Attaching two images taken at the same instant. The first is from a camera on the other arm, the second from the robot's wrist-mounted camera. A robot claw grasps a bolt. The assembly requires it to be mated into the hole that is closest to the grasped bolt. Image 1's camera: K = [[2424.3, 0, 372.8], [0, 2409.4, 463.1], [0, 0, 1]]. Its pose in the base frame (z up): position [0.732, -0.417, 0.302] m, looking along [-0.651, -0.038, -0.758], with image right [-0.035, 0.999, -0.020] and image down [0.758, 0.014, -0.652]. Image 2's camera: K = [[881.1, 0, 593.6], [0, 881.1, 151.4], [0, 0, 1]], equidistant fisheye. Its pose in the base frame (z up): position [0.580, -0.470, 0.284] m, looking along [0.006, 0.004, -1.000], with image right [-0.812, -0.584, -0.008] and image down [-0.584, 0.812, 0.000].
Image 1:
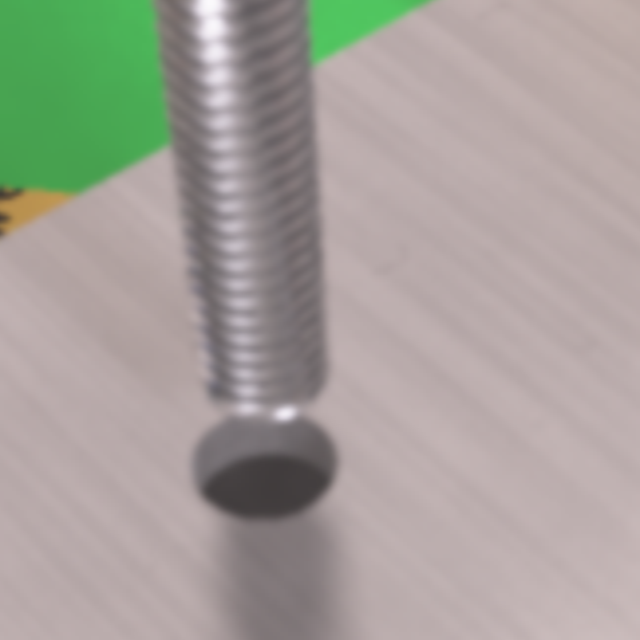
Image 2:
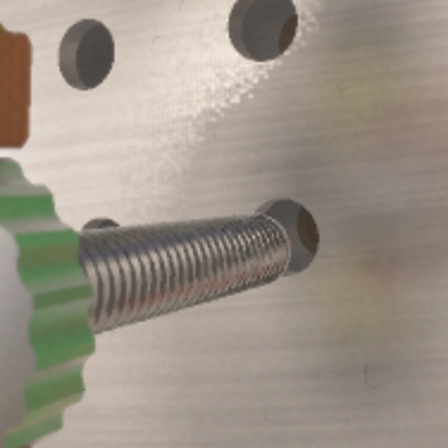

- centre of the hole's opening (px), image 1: (264, 463)
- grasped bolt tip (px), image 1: (264, 374)
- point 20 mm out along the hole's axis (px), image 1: (249, 279)
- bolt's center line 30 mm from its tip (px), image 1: (237, 73)
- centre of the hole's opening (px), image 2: (282, 237)
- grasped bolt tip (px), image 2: (259, 248)
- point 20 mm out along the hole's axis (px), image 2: (227, 252)
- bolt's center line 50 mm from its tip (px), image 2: (32, 293)
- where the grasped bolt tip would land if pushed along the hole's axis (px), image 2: (283, 242)
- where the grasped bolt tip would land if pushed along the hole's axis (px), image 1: (271, 458)
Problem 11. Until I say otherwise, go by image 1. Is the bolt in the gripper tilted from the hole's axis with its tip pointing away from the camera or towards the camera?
away
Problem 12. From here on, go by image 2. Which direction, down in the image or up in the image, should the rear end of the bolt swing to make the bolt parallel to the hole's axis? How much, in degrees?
down, 2°
